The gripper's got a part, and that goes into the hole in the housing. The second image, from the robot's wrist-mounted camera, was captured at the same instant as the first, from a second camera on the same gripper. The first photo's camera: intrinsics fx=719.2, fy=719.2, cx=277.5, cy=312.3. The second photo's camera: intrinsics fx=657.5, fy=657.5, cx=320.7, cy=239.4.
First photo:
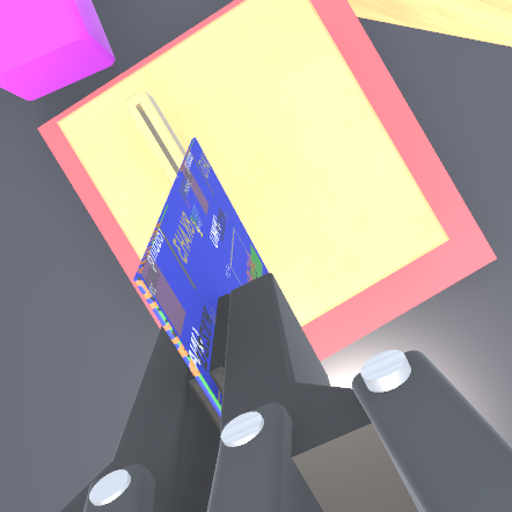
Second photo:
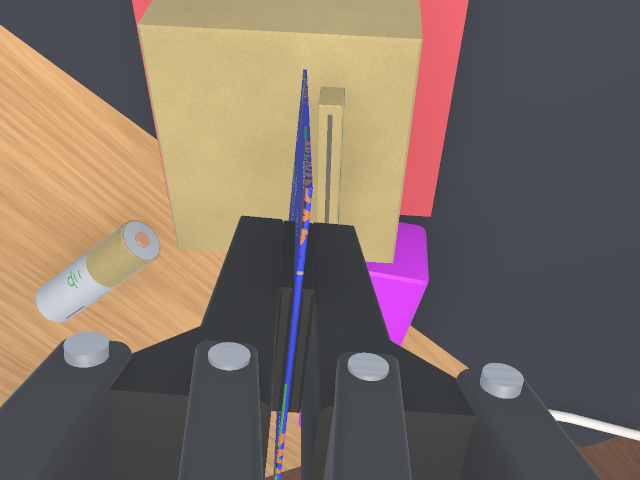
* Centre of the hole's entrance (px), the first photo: (192, 195)
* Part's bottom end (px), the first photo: (249, 239)
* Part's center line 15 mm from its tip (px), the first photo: (248, 261)
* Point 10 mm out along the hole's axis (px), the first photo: (184, 192)
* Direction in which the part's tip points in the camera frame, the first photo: [-0.03, -0.41, 0.91]
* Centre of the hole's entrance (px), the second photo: (327, 193)
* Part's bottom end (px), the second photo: (294, 173)
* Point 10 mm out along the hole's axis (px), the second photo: (325, 215)
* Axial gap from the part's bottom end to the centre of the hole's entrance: 15.3 mm
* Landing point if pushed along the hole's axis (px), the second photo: (300, 140)
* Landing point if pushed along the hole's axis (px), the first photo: (254, 239)
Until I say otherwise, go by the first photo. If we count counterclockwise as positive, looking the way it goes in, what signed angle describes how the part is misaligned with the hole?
-5°
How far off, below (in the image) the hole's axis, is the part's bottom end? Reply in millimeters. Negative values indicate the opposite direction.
11.6
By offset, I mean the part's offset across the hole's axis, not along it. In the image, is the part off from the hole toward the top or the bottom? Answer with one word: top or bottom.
bottom
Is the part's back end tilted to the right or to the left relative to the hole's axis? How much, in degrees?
5° right
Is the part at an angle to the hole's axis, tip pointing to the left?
Yes
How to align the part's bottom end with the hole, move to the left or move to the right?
Left
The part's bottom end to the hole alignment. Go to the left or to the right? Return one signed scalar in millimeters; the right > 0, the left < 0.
-16.4
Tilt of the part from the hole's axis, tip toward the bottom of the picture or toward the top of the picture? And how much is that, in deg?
19° up
